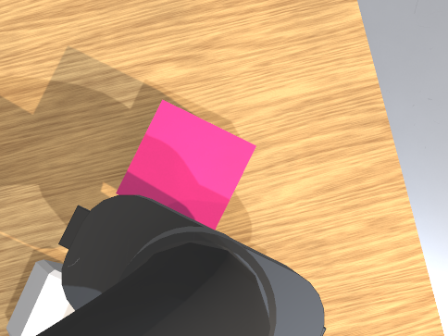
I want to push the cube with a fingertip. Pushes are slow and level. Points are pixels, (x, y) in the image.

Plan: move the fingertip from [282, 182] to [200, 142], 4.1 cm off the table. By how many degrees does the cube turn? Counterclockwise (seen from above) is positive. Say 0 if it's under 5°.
31

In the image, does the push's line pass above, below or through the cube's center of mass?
Above it

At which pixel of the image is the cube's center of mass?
[186, 171]

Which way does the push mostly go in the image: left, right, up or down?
left
